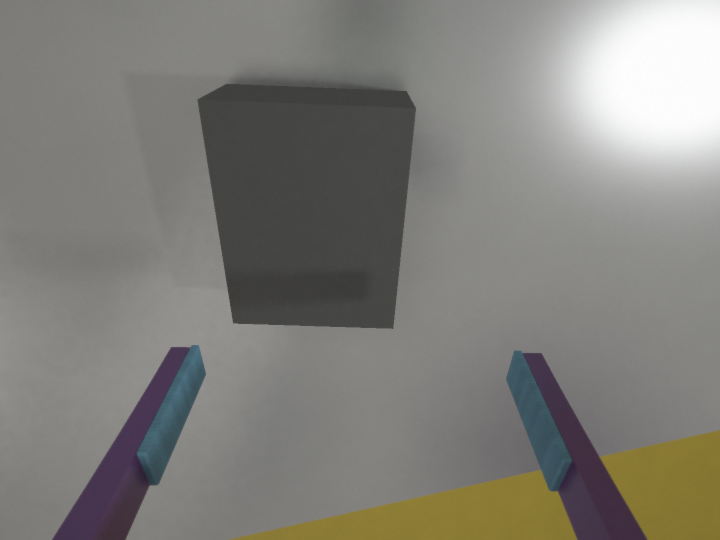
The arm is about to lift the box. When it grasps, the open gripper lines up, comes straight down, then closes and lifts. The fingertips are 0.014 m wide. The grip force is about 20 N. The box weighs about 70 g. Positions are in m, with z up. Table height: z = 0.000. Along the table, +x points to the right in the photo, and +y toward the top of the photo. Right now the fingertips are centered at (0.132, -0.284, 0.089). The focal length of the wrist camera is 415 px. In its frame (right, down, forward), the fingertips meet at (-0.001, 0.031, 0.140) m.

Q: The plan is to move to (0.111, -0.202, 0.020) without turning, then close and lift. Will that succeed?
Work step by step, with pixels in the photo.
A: Open fingertips: (162, 65) and (439, 70)
Their height above the table: 0.020 m
Way in: clear.
Between the pads: nothing. They close 0.002 m to the side of it.
Answer: No.
